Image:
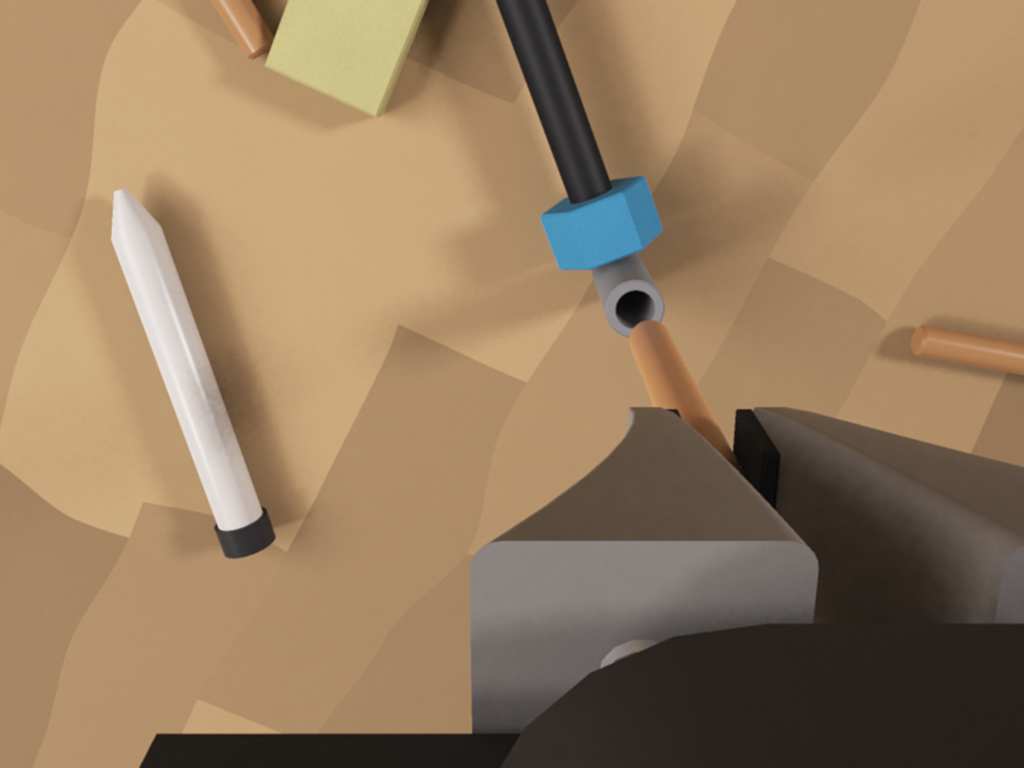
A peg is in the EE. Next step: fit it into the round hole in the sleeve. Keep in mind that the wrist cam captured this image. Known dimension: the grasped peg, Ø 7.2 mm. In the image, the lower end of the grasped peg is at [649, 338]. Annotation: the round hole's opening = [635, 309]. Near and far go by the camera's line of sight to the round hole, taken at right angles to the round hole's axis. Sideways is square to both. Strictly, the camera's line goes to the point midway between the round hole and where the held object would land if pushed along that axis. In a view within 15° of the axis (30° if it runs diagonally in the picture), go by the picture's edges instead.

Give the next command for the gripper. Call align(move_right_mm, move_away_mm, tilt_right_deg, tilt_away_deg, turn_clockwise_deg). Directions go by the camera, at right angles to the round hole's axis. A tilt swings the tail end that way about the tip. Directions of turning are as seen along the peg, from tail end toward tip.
align(-0.1, 0.0, 0, 0, 0)

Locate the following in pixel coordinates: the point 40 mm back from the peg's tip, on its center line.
[684, 416]

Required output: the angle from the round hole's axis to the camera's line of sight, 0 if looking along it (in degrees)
16°

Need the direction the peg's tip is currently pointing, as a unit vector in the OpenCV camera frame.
[0.00, -0.32, 0.95]

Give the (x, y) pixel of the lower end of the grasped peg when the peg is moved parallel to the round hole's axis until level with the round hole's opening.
[635, 309]

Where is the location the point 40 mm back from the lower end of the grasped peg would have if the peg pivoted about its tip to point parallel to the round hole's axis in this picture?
[684, 416]
